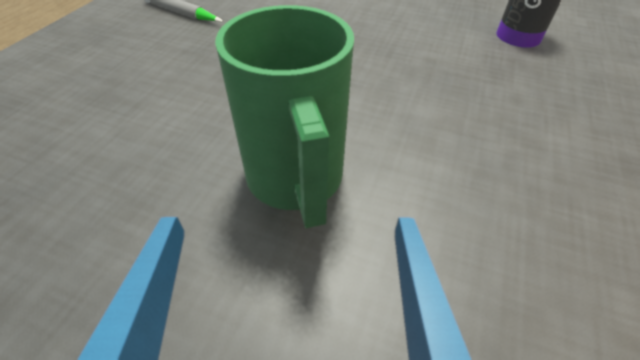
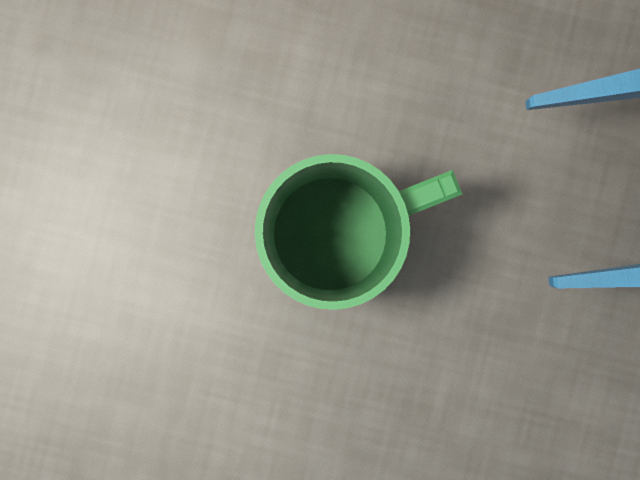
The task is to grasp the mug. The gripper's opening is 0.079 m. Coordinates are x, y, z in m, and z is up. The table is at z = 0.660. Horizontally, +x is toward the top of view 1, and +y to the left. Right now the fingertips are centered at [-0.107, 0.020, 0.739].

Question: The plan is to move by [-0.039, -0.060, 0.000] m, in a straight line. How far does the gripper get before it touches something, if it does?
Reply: All the way

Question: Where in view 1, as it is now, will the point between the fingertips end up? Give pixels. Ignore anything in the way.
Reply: [483, 332]

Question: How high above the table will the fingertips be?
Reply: 0.079 m

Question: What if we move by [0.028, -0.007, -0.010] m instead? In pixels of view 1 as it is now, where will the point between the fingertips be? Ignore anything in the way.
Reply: [309, 183]

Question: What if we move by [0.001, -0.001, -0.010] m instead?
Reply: [293, 236]

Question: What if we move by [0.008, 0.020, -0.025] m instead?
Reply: [246, 241]

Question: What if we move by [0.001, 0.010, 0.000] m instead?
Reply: [262, 222]

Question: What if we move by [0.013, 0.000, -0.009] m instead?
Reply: [292, 209]

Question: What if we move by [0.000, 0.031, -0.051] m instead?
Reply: [229, 283]

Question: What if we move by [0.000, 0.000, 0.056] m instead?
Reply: [276, 98]

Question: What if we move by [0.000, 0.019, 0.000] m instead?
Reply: [236, 223]
